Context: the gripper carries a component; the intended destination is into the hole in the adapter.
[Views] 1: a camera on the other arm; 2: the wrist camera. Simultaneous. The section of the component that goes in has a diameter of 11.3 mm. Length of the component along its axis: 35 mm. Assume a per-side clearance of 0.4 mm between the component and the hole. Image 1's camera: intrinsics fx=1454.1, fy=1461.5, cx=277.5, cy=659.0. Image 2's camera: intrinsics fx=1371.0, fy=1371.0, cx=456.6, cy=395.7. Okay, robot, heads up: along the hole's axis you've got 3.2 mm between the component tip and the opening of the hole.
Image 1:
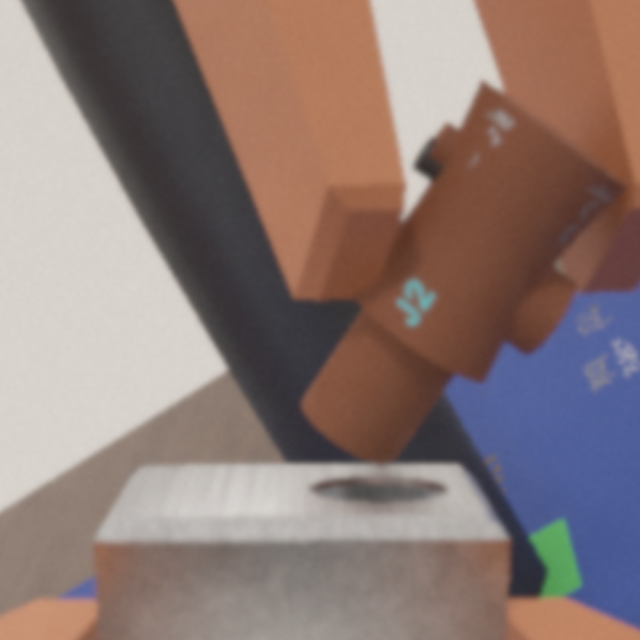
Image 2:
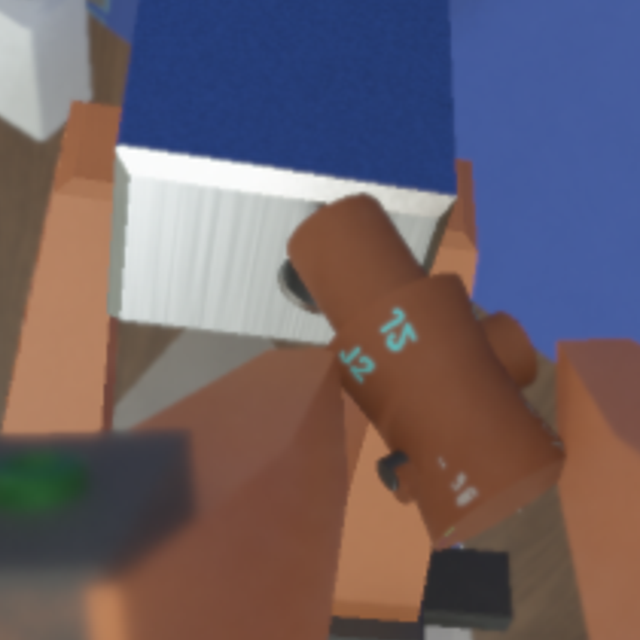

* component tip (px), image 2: (331, 224)
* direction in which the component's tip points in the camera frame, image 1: [-0.54, 0.74, 0.40]
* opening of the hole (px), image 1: (378, 488)
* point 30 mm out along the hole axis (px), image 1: (383, 154)
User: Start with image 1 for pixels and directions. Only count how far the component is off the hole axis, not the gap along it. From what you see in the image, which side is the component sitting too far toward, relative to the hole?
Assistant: The left
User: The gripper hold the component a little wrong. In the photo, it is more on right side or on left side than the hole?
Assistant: Left side
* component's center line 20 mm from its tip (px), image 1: (460, 268)
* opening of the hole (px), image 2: (336, 281)
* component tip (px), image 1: (346, 433)
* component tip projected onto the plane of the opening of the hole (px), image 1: (345, 464)
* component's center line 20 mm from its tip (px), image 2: (429, 380)
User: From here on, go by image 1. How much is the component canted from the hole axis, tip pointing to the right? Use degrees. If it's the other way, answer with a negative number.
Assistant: -34
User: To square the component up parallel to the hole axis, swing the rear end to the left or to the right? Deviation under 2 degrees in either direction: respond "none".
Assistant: left
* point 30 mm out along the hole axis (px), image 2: (330, 509)
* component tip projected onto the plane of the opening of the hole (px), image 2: (331, 202)
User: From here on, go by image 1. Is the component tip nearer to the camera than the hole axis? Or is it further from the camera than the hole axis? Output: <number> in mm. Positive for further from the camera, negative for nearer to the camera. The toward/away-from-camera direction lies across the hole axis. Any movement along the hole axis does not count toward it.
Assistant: 12.8
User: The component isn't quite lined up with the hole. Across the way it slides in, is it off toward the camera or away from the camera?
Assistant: away
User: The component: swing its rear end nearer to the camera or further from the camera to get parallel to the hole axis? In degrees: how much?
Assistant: 9 degrees further
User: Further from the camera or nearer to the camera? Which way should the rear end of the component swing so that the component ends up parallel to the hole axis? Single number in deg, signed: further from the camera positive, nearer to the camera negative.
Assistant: 9
